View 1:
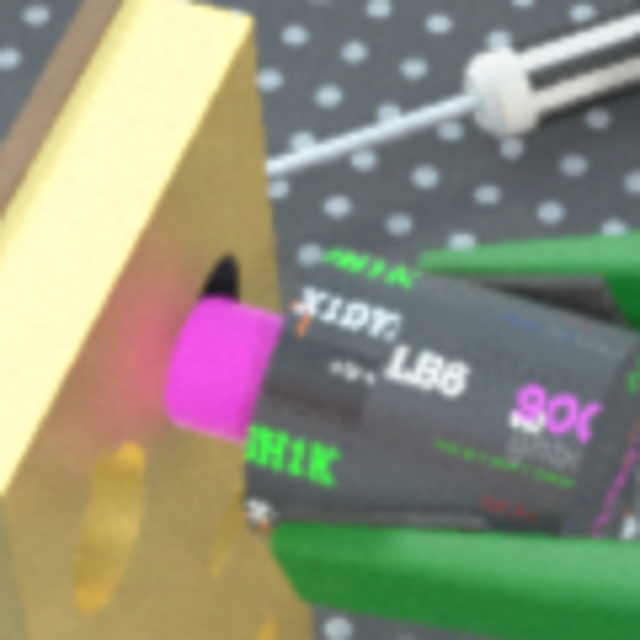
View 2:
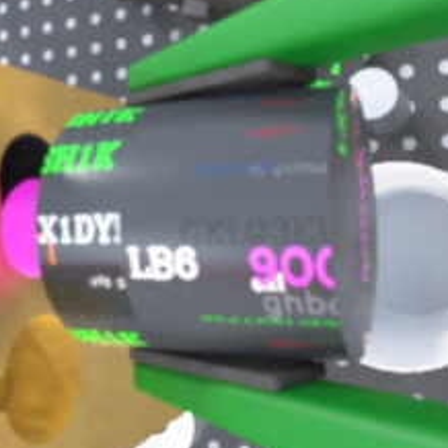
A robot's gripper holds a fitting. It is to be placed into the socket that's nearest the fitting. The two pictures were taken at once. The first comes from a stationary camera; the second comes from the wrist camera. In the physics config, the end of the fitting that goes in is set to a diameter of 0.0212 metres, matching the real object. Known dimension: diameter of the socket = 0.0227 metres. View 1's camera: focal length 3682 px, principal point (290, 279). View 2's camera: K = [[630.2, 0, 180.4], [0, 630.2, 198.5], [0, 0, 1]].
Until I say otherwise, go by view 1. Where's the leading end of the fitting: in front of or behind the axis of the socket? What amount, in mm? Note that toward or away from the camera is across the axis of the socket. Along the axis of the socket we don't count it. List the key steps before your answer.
View 1: leading end at (192, 359), socket at (212, 325)
View 2: leading end at (31, 228), socket at (34, 186)
Let g be the gap along the axis, d the offset away from view 1's camera, and s the offset downward in view 1
s ≈ 6.1 mm
In view 1 it looks -1.7 mm out along the axis: 0.96 g + 0.29 d = -1.7
In view 2 it looks 9.1 mm across the axis (down is positive): -0.5 d + 0.87 s = 9.1
Solving: g = 0.5 mm, d = -7.6 mm
Final answer: in front, 7.6 mm

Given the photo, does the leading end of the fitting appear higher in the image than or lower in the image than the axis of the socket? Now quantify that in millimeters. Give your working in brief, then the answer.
Leading end at (192, 359), socket at (212, 325)
Gap along the axis ≈ 0.6 mm
Pushed straight in, it lands at (189, 359)
Its miss has a component of 38.0 px toward the bottom of the picture
Scale that way ≈ 6.23 px/mm
Offset = 38.0 / 6.23 = 6.1 mm
Final answer: lower, 6.1 mm

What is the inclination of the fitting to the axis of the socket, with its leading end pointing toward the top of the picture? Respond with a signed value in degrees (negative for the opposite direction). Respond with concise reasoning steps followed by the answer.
Leading end at (192, 359)
50 mm back along its center line: (485, 448)
If it were straight, that would be at (489, 438)
The difference has a component of 11.0 px toward the bottom of the picture
At about 6.43 px/mm, that's 11.0 / 6.43 = 1.7 mm
Its back end leans asin(1.7 / 50) = 2° that way, so its leading end points toward the top of the picture
Final answer: +2

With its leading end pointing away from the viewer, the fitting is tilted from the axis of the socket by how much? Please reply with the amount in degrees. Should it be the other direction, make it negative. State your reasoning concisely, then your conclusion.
If it were straight, the fitting would be seen about 73° from end-on
It's seen about 71° from end-on
Its back end leans 73 - 71 = 2° toward the viewer, so its leading end points away from the viewer
Final answer: +2
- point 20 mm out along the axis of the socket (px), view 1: (328, 355)
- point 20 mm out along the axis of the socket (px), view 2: (110, 178)
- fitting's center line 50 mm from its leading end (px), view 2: (247, 223)
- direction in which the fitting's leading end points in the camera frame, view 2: [-0.91, 0.04, 0.42]
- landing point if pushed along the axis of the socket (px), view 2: (29, 228)
